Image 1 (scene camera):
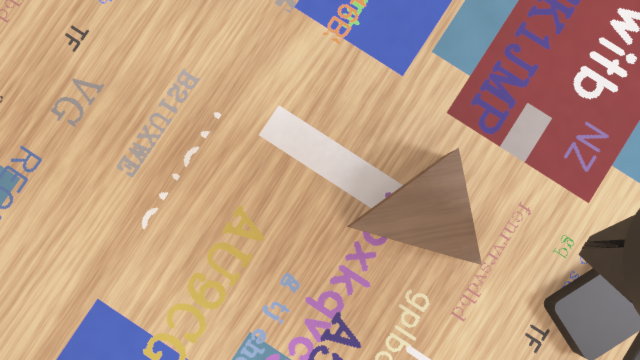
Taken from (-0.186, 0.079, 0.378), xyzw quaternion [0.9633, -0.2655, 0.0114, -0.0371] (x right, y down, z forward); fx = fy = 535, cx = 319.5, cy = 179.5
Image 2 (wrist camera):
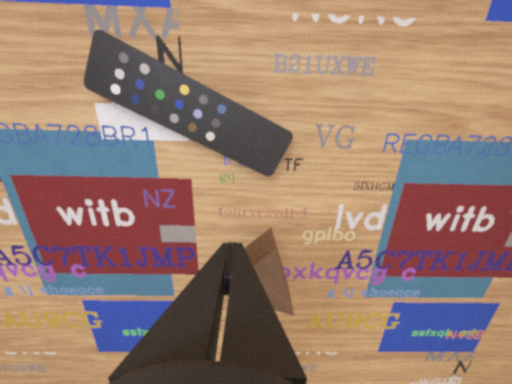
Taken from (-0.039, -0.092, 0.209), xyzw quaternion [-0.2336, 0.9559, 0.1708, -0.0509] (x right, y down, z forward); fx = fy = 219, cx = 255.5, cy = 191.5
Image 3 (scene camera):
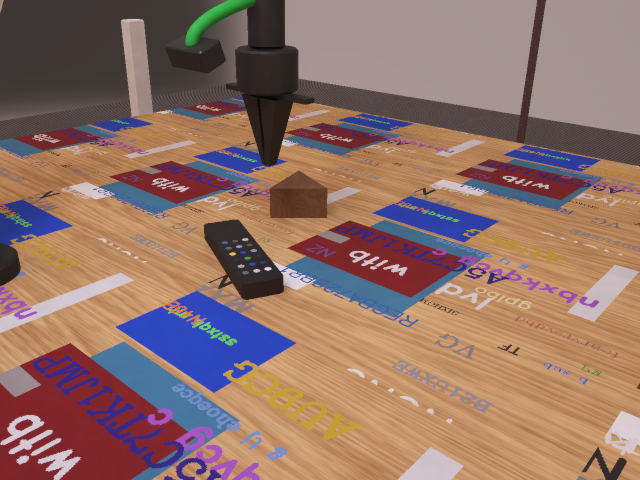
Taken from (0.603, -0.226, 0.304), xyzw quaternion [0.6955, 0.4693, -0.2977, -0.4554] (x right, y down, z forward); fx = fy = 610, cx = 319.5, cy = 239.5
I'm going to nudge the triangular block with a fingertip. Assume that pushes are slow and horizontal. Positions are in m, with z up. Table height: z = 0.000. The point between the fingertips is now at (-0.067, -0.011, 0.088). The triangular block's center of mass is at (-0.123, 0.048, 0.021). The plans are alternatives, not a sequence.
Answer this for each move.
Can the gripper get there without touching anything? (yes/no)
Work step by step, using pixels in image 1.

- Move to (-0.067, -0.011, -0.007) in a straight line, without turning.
Path of the gripper's tip: (592, 251) to (525, 244)
Height above the table: 0.088 m to -0.007 m
After 0.089 m, a finger hits the table at (535, 249).
Answer: no

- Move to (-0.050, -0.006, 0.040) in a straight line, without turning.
Path of the gripper's tip: (592, 251) to (572, 226)
Height above the table: 0.088 m to 0.040 m
Nothing is in the way.
Answer: yes
